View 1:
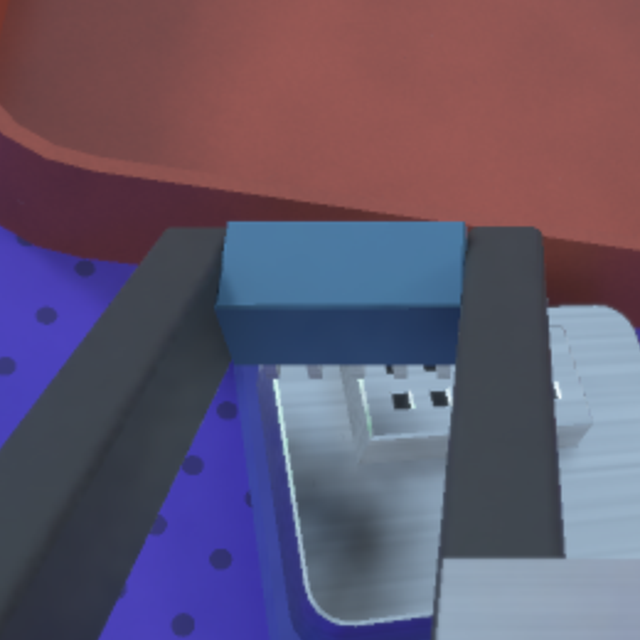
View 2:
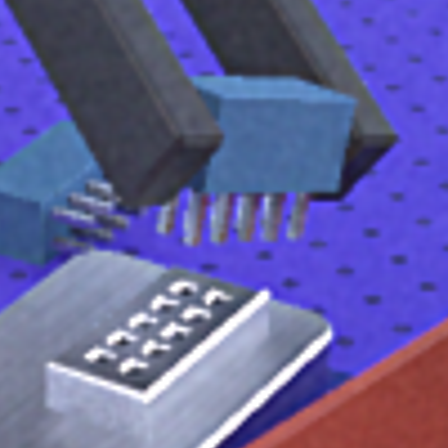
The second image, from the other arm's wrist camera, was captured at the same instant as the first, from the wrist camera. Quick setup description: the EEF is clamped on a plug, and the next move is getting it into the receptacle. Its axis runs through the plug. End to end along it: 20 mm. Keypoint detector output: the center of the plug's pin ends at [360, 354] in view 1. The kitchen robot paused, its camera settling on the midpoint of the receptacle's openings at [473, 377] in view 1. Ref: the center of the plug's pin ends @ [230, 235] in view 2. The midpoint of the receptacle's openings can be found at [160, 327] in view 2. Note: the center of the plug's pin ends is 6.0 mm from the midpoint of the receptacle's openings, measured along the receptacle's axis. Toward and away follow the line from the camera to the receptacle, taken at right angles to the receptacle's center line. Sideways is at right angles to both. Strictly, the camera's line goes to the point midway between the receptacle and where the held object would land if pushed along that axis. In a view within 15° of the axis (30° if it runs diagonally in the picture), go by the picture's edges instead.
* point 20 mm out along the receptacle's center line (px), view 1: [524, 291]
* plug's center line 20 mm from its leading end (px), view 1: [342, 264]
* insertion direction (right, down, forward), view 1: [-0.31, 0.63, 0.71]
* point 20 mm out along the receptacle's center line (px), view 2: [159, 190]
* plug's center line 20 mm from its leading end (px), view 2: [260, 89]
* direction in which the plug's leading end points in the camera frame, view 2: [-0.18, 0.94, 0.28]
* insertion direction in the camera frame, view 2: [0.02, 0.85, 0.53]
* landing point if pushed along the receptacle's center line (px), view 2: [230, 274]
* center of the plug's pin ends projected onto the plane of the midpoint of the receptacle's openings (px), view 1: [348, 379]
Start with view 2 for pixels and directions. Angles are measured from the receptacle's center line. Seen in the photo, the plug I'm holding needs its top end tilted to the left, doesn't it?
Yes
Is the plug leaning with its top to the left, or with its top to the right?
Top to the right
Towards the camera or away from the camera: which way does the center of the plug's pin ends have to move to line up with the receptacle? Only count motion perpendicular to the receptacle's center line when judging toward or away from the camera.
towards
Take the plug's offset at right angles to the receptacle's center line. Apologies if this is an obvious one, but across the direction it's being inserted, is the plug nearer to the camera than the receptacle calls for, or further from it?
further
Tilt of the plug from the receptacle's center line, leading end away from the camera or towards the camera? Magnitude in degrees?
towards, 16°
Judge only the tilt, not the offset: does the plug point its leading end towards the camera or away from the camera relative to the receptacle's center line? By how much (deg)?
towards, 16°
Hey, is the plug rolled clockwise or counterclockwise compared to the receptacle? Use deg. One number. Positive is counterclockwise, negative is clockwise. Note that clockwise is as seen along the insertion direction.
-14
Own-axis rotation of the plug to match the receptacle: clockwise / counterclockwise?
counterclockwise
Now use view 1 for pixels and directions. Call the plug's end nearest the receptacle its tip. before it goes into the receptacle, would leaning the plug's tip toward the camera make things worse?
no
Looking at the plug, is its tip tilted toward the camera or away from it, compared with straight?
away
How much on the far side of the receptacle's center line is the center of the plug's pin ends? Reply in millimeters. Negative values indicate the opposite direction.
-9.2
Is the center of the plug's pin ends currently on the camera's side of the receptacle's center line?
yes
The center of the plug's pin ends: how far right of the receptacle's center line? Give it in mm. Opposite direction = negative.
-13.8
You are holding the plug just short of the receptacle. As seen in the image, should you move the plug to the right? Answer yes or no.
Yes
